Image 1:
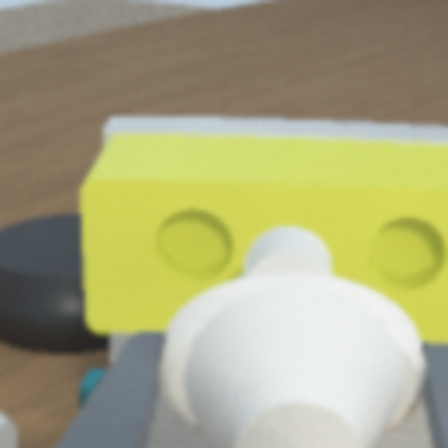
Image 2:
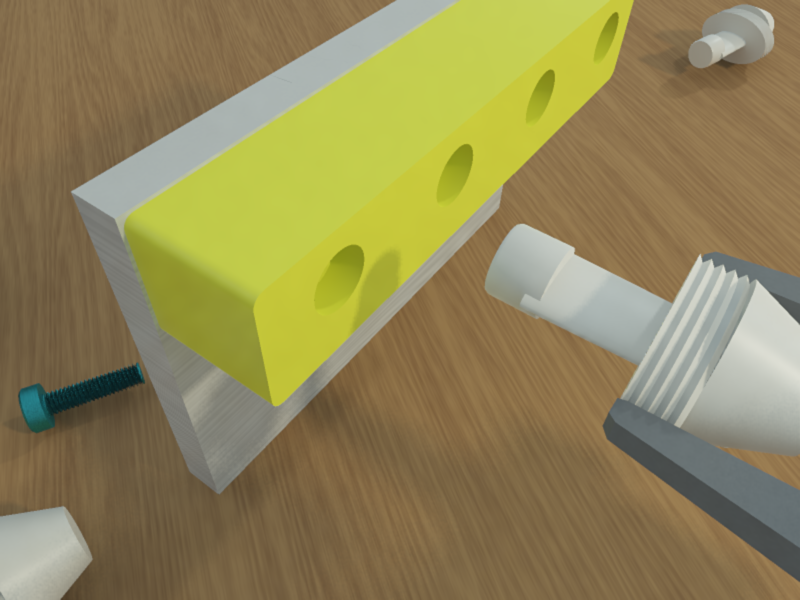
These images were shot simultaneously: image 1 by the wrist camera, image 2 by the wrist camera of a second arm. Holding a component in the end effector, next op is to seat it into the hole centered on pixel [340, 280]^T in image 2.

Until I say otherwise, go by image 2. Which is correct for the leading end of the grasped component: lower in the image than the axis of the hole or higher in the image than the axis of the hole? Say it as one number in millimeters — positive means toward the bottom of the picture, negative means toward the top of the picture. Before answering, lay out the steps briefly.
Leading end at (503, 257), hole at (340, 280)
Gap along the axis ≈ 25.9 mm
Pushed straight in, it lands at (395, 205)
Its miss has a component of 92.3 px toward the top of the picture
Scale that way ≈ 4.89 px/mm
Offset = 92.3 / 4.89 = 18.9 mm
So: -18.9

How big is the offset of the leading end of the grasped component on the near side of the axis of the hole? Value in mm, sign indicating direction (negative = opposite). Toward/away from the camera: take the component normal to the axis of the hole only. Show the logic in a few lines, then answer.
Image 2: leading end at (503, 257), hole at (340, 280)
Image 1: leading end at (287, 265), hole at (194, 246)
Let g be the gap along the axis, d the offset away from image 2's camera, and s the offset downward in image 2
s ≈ -18.9 mm
In image 2 it looks 25.4 mm out along the axis: 0.89 g + 0.46 d + 0.04 s = 25.4
In image 1 it looks 16.8 mm across the axis (right is positive): 0.79 d - 0.61 s = 16.8
Solving: g = 25.9 mm, d = 6.7 mm
So: -6.7

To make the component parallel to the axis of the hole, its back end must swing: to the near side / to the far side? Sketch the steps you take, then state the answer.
Leading end at (503, 257)
50 mm back along its center line: (761, 386)
If it were straight, that would be at (764, 385)
The difference has a component of 2.2 px to the far side
At about 0.83 px/mm, that's 2.2 / 0.83 = 2.7 mm
Its back end leans asin(2.7 / 50) = 3° that way, so its leading end points to the near side
So: near side

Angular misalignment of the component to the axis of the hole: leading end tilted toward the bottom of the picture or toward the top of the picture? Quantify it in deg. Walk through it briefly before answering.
Leading end at (503, 257)
50 mm back along its center line: (761, 386)
If it were straight, that would be at (764, 385)
The difference has a component of 0.9 px toward the bottom of the picture
At about 5.98 px/mm, that's 0.9 / 5.98 = 0.2 mm
Its back end leans asin(0.2 / 50) = 0° that way
So: 0°
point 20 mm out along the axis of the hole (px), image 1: (184, 285)
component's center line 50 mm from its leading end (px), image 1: (295, 418)
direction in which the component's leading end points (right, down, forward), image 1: [0.07, -0.51, 0.86]
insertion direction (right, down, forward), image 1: [0.10, -0.47, 0.88]
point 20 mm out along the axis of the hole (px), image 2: (422, 326)
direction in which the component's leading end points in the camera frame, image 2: [-0.83, -0.46, 0.33]
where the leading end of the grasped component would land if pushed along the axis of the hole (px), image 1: (288, 216)
